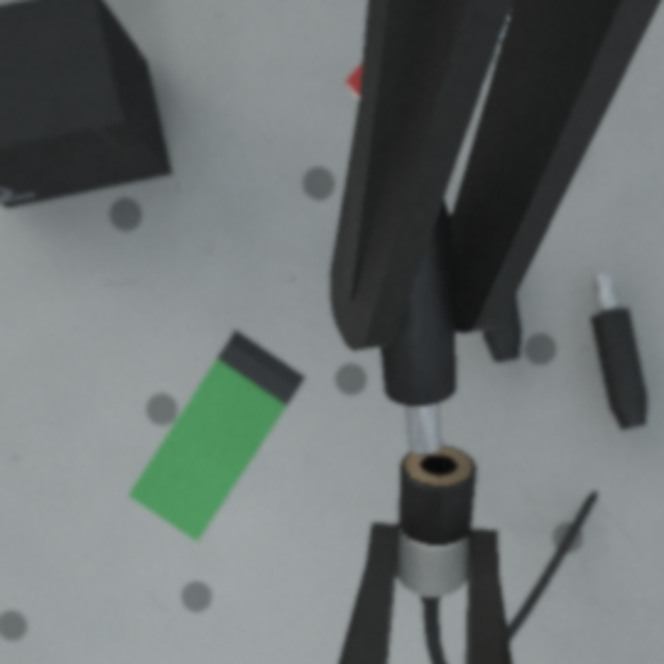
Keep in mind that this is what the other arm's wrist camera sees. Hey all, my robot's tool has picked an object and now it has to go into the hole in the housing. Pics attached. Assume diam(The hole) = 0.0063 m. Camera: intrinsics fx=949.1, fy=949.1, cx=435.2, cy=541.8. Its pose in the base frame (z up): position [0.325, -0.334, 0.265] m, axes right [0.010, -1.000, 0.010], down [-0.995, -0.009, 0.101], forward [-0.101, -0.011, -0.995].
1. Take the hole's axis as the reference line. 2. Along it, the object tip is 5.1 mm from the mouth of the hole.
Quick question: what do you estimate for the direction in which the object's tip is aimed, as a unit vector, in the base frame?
[-0.83, -0.06, -0.56]

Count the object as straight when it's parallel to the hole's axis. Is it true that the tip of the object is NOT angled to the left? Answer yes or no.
yes

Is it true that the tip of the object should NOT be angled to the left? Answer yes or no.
no

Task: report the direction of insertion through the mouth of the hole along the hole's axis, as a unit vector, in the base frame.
[-0.83, 0.03, -0.56]

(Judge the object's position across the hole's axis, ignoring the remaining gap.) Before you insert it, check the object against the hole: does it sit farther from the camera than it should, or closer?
Closer

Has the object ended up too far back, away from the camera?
No

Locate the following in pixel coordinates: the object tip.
(424, 448)

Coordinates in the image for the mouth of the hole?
(438, 465)

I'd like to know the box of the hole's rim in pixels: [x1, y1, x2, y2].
[419, 454, 457, 476]

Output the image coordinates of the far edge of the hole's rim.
(439, 454)

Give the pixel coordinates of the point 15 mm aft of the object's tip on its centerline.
(419, 363)

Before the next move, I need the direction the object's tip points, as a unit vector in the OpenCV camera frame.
[0.05, 0.77, 0.64]

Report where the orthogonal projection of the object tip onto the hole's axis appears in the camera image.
(440, 439)

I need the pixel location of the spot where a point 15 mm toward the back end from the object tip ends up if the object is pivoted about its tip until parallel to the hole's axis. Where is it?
(428, 363)

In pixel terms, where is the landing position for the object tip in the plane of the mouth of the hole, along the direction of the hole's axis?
(423, 474)

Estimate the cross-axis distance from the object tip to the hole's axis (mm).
3.7
